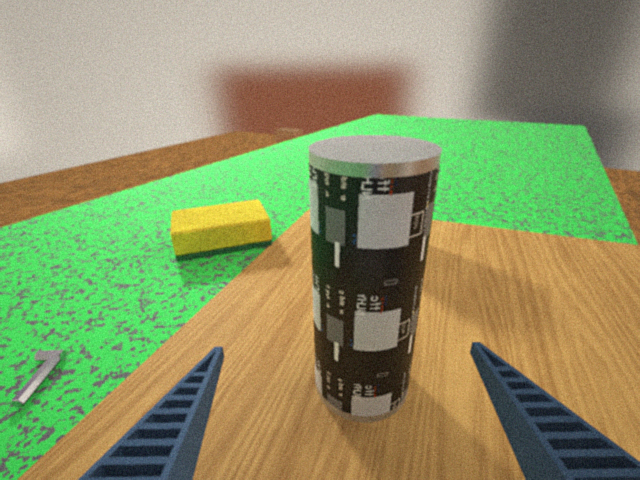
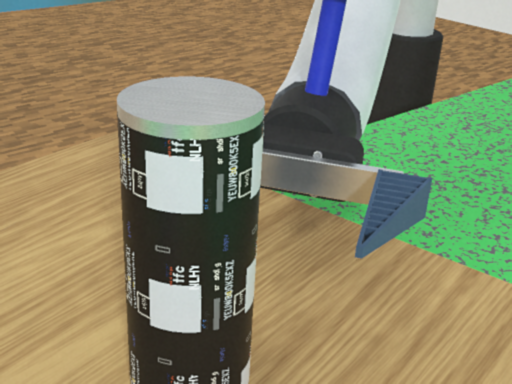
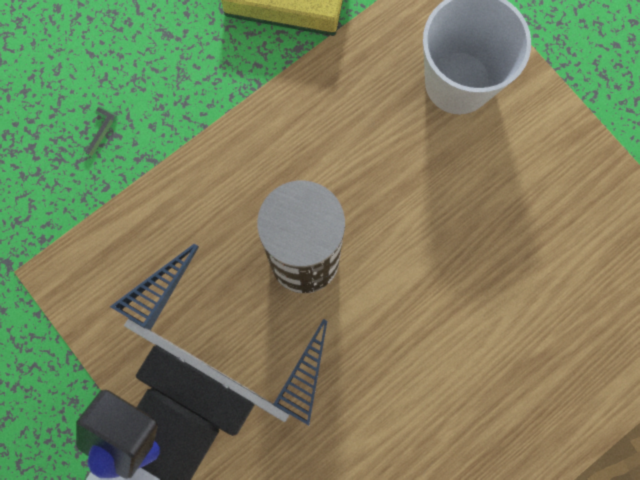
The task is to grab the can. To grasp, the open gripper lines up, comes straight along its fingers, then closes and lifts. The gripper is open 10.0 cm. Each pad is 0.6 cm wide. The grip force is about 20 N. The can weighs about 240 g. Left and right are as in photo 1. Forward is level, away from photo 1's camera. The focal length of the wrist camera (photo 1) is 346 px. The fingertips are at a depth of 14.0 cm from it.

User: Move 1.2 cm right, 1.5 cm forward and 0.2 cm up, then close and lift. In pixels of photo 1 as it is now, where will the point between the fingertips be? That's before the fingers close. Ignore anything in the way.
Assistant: (372, 320)

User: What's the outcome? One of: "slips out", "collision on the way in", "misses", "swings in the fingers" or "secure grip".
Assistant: slips out

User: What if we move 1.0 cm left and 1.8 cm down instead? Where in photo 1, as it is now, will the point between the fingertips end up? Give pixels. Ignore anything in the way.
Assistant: (322, 381)

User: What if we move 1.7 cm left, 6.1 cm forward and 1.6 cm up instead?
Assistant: (307, 245)

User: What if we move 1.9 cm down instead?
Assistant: (346, 382)

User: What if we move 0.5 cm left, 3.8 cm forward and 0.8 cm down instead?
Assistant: (332, 307)

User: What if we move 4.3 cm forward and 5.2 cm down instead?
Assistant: (340, 361)

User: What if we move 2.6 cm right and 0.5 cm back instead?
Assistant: (413, 358)

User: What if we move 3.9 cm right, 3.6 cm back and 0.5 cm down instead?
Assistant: (477, 441)

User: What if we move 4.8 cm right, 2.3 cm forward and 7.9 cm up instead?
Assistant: (479, 136)
